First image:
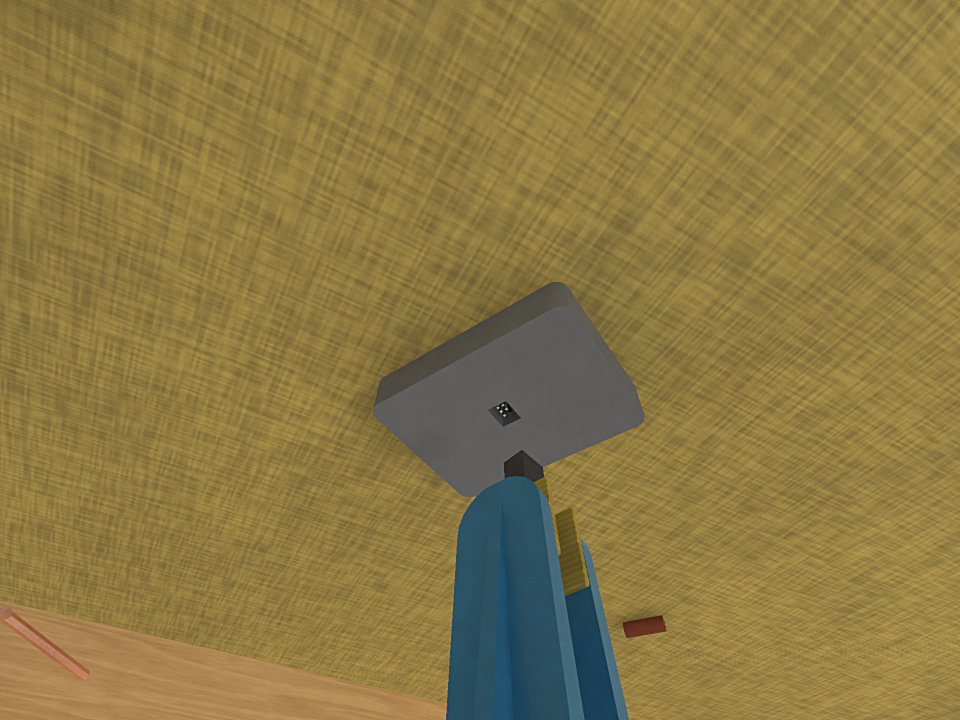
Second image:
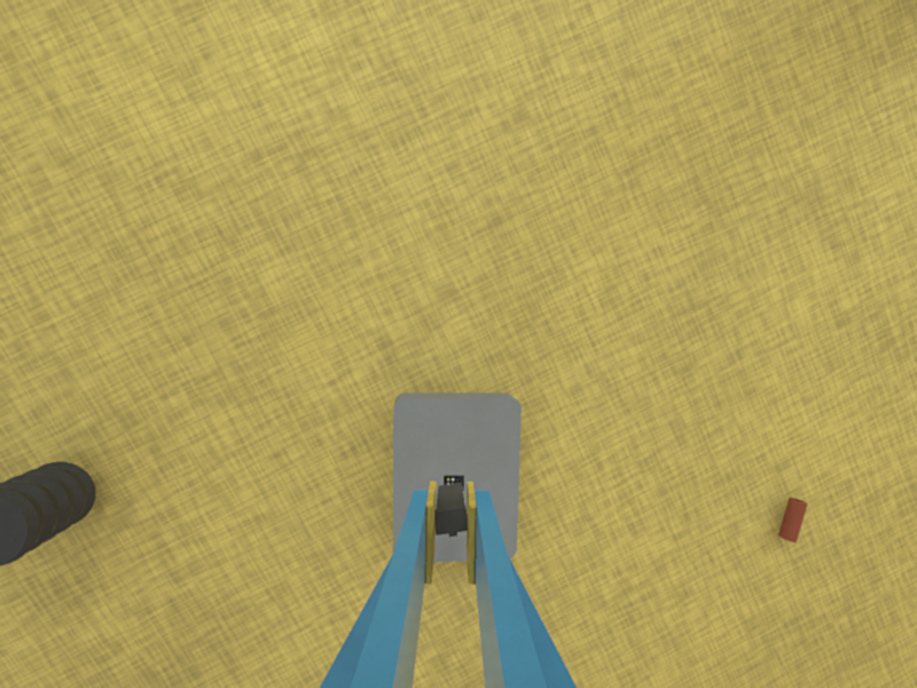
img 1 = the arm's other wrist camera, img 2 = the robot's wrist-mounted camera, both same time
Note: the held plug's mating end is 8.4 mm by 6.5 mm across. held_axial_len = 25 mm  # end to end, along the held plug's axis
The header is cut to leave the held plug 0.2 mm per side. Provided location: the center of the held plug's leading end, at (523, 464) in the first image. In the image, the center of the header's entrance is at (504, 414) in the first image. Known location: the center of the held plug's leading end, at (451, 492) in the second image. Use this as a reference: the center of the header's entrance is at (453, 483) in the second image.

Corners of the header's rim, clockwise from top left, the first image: (487, 410), (505, 400), (521, 418), (502, 426)
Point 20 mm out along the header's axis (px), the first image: (505, 462)
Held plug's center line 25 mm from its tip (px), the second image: (450, 520)
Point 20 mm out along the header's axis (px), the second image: (458, 504)
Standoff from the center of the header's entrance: 27.0 mm
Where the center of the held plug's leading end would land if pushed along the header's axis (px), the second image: (445, 465)
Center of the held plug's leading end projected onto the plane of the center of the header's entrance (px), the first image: (518, 397)
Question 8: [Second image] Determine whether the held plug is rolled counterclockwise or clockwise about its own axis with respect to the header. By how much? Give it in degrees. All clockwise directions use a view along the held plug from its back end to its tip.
Counterclockwise, 9 deg
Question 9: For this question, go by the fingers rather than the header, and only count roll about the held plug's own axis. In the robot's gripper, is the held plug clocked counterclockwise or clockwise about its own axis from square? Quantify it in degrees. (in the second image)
Counterclockwise, 9 deg
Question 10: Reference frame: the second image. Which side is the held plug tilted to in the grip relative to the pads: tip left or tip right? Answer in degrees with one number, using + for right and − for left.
0
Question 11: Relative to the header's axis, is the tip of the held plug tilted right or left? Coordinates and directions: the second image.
Right
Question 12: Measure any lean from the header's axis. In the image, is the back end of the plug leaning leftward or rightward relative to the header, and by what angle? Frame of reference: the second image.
Leftward, 4°
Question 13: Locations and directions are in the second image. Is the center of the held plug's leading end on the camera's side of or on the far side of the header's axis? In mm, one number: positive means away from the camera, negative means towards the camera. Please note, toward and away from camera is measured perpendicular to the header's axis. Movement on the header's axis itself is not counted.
-8.3
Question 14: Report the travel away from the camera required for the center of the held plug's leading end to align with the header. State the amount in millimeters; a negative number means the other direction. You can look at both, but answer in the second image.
8.3
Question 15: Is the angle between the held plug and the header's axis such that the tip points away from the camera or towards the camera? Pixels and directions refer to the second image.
Away
